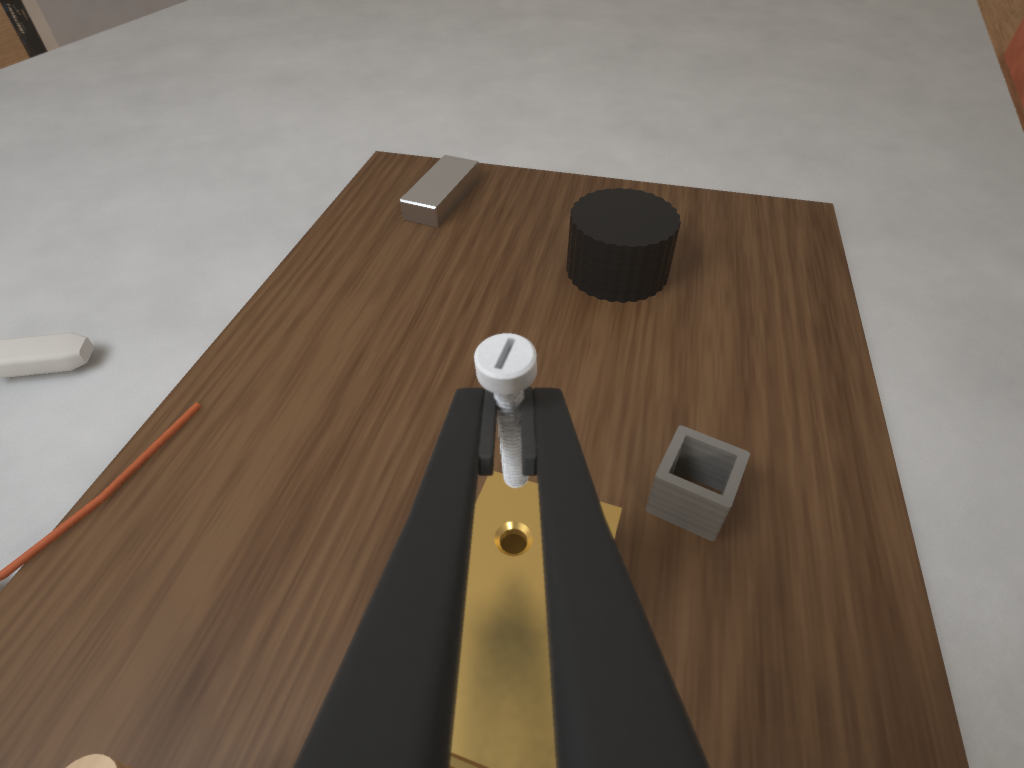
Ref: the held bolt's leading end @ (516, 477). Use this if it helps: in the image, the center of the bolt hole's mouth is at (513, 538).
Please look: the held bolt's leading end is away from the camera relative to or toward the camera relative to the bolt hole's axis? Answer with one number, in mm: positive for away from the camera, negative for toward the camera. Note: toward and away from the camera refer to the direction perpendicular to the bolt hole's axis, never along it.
0

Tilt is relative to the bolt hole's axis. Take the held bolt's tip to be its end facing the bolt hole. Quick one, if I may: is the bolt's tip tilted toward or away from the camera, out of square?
Away

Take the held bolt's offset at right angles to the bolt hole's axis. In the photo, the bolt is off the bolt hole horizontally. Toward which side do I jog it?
The left side

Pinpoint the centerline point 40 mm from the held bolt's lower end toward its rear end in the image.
(506, 363)

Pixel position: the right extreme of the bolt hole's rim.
(527, 538)

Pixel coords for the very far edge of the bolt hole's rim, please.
(513, 526)

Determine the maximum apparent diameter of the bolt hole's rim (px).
28 px

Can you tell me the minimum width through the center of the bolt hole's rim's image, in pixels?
25 px

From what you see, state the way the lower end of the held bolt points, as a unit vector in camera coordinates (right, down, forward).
[0.05, 0.65, 0.75]

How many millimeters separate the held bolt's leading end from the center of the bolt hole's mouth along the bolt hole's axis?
29 mm

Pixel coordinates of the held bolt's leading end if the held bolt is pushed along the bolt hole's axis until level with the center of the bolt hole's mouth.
(515, 538)

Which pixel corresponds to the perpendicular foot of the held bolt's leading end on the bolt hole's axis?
(513, 477)
